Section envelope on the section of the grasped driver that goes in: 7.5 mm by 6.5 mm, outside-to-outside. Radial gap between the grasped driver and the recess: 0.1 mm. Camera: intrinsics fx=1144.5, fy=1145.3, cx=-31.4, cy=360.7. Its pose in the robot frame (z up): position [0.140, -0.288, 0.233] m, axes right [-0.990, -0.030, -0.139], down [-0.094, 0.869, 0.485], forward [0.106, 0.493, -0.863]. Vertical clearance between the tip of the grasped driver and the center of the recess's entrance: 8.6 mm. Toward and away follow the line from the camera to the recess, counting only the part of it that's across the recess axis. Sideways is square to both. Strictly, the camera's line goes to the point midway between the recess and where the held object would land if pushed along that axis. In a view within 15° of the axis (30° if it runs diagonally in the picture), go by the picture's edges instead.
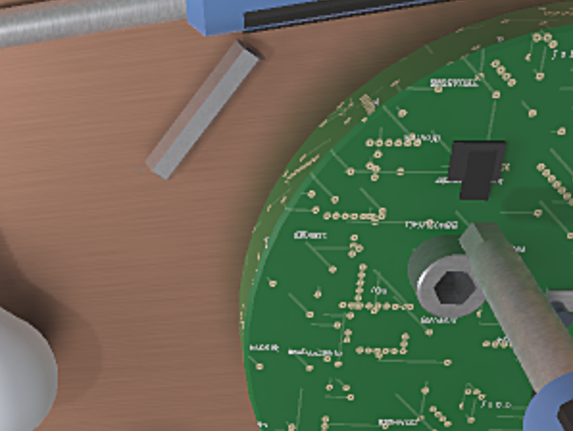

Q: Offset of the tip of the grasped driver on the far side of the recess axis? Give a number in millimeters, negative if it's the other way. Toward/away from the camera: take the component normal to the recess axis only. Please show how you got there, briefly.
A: Tip at [480, 238], recess at [454, 288]
Gap along the axis ≈ 8.6 mm
Pushed straight in, it lands at [469, 219]
Its miss has a component of 54.1 px closer to the camera
Scale that way ≈ 4.83 px/mm
Offset = 54.1 / 4.83 = 11.2 mm
Answer: -11.2

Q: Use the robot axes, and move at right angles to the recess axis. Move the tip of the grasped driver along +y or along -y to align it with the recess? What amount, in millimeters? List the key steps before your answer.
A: Move right ≈ -7.9 mm, along [-0.79, -0.61, 0.00]
Move farther from the camera ≈ 11.2 mm, along [-0.61, 0.79, 0.00]
y: -7.9 × -0.61 + 11.2 × 0.79 = 13.7 mm
Answer: 13.7 mm +y

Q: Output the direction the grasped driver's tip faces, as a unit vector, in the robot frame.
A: [-0.04, 0.03, -1.00]

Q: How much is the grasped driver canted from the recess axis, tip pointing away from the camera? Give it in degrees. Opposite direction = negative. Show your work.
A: Tip at [480, 238]
50 mm back along its center line: [557, 369]
If it were straight, that would be at [570, 380]
The difference has a component of 15.5 px closer to the camera
At about 6.17 px/mm, that's 15.5 / 6.17 = 2.5 mm
Its rear end leans asin(2.5 / 50) = 3° that way, so its tip points farther from the camera
Answer: 3

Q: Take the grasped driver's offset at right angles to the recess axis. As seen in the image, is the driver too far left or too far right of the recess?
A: Too far right

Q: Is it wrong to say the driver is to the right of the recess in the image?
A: No

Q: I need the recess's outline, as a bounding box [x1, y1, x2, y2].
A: [433, 271, 475, 304]

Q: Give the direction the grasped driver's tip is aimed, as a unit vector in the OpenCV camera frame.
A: [0.18, -0.45, 0.87]

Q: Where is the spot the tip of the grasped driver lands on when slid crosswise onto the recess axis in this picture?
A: [465, 308]
